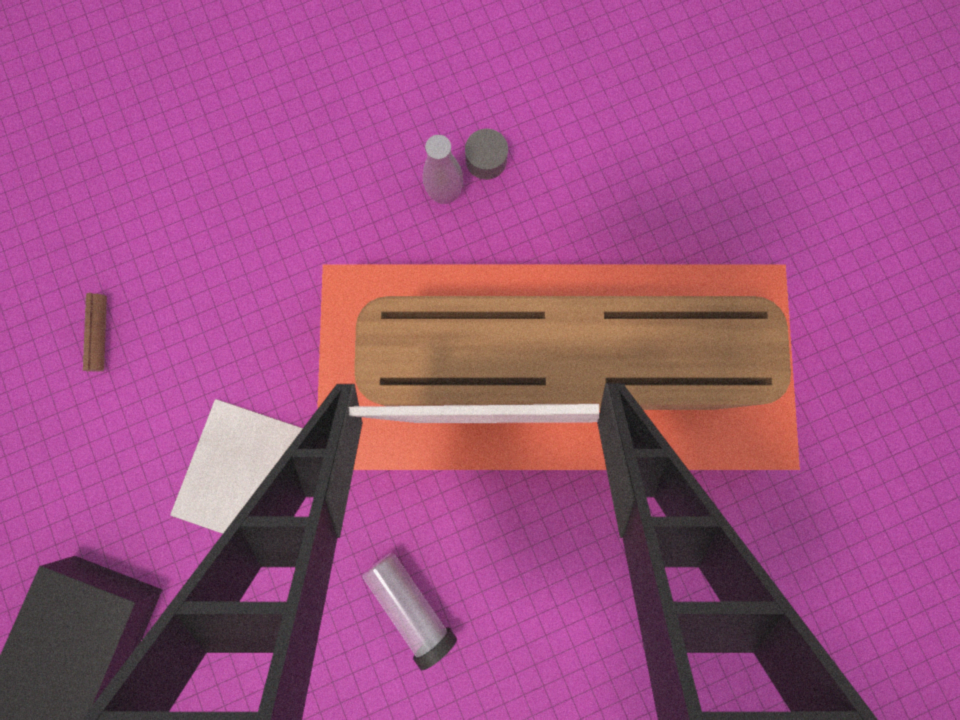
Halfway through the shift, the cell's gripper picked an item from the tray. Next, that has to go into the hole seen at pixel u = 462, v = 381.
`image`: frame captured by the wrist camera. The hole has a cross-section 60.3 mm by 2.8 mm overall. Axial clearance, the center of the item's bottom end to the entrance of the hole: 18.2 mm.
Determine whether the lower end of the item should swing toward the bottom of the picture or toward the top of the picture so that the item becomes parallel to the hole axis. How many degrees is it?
Up, 1 degree

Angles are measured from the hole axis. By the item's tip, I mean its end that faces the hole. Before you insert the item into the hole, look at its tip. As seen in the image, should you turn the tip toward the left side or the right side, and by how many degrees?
The left side, 11 degrees

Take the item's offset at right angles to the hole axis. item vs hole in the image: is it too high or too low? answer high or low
low

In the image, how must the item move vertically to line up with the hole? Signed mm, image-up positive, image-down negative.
+14.2 mm

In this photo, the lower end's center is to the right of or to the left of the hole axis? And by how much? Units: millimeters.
Right, 14.6 mm

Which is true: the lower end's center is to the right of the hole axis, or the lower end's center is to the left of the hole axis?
Right
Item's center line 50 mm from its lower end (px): (474, 411)
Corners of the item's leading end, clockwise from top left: (419, 416), (597, 415), (597, 422), (419, 423)
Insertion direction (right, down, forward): [0.00, 0.13, 0.99]
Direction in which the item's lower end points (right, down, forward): [0.20, 0.14, 0.97]
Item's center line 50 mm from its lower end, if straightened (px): (514, 413)
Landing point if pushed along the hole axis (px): (503, 420)
